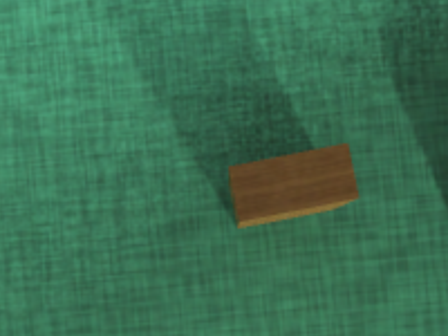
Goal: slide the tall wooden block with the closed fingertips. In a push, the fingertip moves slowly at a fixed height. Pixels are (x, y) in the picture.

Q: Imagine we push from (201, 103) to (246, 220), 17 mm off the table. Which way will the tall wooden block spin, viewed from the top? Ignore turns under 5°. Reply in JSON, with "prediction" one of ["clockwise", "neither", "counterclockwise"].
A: {"prediction": "counterclockwise"}
